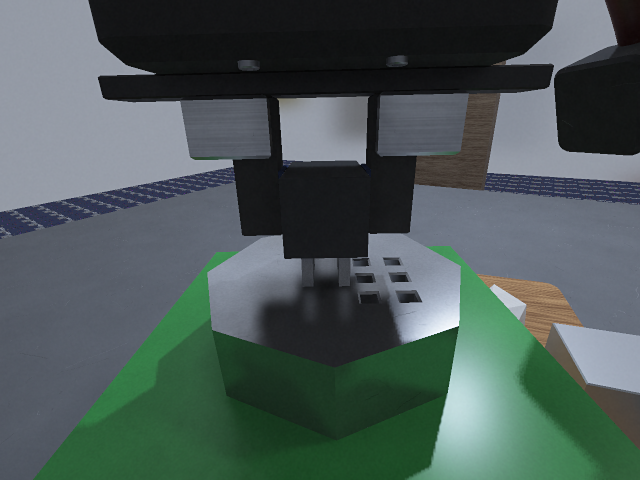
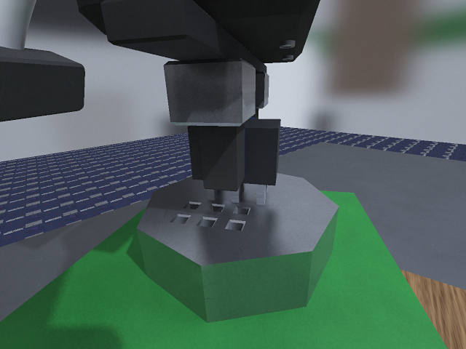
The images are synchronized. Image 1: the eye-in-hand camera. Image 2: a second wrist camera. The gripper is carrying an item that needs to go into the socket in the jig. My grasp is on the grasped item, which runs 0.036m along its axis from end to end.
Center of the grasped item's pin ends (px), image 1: (325, 267)
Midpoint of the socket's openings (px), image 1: (382, 277)
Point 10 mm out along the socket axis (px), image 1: (383, 251)
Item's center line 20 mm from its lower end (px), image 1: (325, 215)
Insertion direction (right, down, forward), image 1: [0.04, 0.92, 0.38]
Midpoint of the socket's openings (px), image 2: (212, 214)
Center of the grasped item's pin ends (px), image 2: (238, 195)
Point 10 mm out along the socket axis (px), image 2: (210, 193)
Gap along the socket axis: 0.6 mm
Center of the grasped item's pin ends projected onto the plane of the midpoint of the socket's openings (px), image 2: (238, 196)
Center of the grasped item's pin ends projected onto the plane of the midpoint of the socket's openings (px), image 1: (326, 268)

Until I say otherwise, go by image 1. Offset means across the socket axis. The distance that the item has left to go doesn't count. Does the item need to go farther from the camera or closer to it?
Closer to the camera, by 5.7 mm.

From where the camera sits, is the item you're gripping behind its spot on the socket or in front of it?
Behind

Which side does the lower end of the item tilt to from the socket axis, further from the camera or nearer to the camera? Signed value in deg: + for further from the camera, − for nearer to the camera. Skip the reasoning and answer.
-1.2

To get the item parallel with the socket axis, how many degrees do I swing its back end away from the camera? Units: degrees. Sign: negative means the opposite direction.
-1.2

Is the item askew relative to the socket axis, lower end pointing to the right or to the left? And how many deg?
Left, 1.0 degrees
